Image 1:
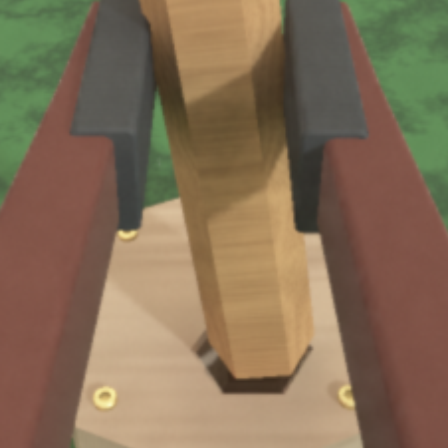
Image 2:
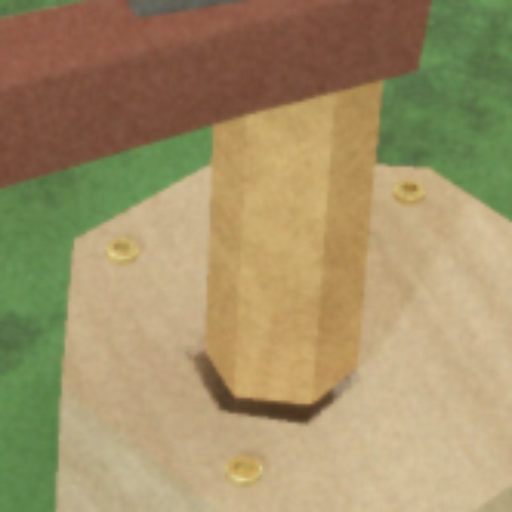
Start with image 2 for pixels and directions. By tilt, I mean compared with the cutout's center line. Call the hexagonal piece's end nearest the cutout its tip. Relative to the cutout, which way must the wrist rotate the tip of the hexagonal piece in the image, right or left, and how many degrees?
Left, 3 degrees
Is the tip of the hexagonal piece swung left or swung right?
It's swung right.
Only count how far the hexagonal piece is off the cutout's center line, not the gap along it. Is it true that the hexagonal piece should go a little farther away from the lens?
Yes
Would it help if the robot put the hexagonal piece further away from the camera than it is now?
Yes
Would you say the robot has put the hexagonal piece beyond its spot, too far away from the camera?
No
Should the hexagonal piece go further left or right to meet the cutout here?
left
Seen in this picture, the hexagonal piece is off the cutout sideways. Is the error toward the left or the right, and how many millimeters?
Toward the right, 1 mm
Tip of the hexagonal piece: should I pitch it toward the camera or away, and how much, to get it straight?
Away, 4°
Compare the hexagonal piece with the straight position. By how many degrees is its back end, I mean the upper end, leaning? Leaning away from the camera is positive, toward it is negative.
+4°
